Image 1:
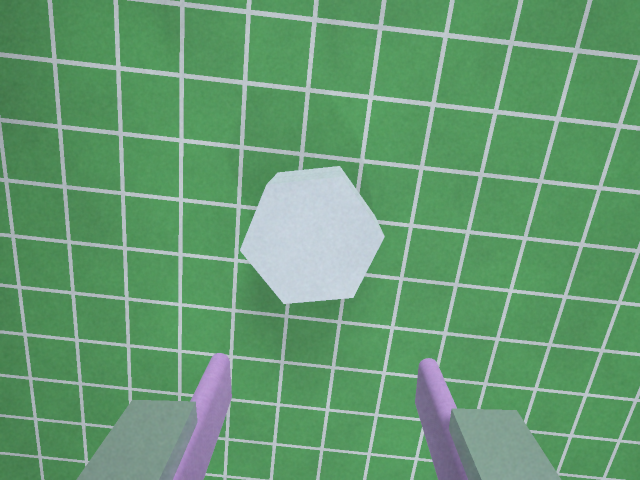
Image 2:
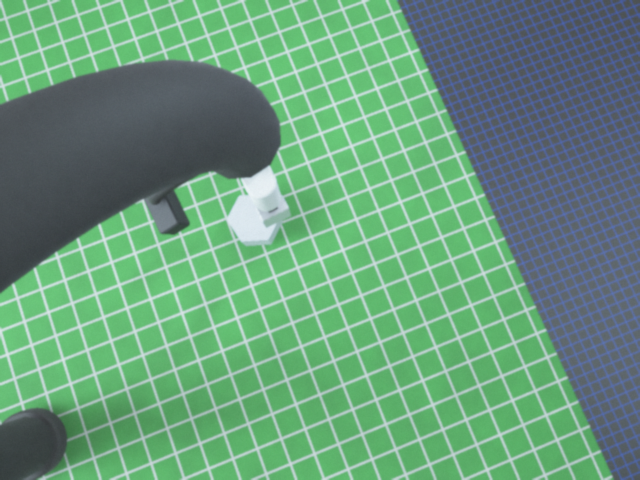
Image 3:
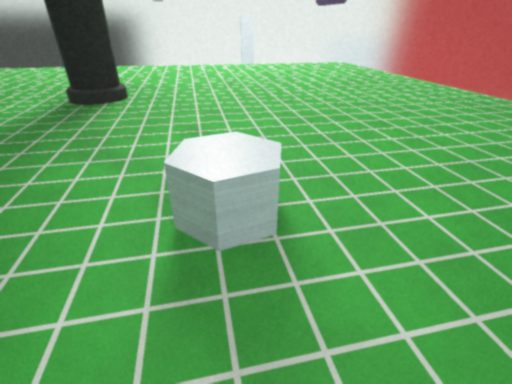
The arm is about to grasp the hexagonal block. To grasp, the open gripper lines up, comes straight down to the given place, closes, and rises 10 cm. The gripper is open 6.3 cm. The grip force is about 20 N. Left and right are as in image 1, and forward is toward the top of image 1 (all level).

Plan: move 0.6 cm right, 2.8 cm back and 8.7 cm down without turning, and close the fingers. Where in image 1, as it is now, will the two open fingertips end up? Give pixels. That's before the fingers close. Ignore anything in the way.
(280, 323) and (390, 326)

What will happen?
The fingers miss it, and close on air.

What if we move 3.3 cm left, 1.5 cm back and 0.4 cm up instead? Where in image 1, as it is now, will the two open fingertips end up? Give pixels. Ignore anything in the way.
(136, 418) and (318, 423)

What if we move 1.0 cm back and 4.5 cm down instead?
(256, 333) and (393, 337)

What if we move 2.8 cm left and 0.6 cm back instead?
(154, 391) and (334, 396)

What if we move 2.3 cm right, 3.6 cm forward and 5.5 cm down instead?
(305, 232) and (447, 235)

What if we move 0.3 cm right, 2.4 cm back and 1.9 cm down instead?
(253, 397) and (408, 402)

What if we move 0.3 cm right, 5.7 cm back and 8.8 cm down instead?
(278, 366) and (383, 369)
